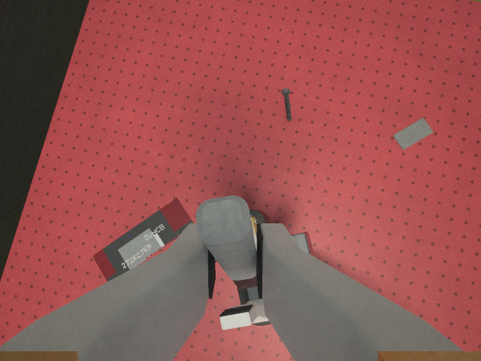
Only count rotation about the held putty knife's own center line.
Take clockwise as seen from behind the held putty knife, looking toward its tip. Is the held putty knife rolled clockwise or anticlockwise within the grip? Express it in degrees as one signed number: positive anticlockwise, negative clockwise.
8
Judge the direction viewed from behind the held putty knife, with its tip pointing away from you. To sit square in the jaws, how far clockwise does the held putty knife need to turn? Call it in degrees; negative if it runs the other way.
8
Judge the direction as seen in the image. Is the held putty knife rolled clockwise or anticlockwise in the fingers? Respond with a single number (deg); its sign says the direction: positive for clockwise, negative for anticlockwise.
-8
